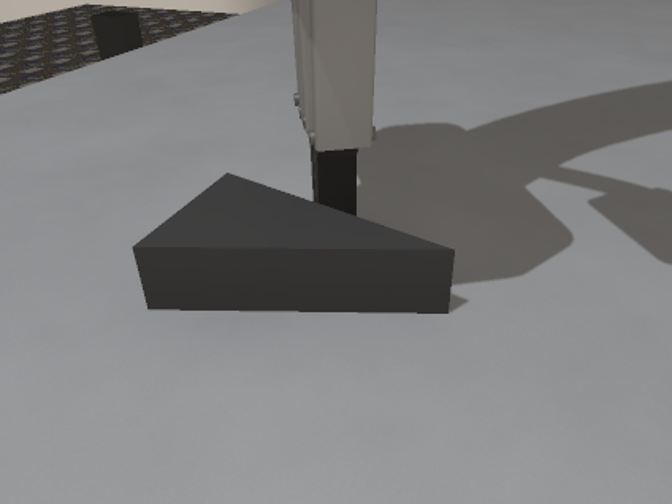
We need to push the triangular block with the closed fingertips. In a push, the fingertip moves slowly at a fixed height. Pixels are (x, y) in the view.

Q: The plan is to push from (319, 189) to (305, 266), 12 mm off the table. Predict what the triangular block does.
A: It slides, and turns clockwise by about 35° (seen from above).
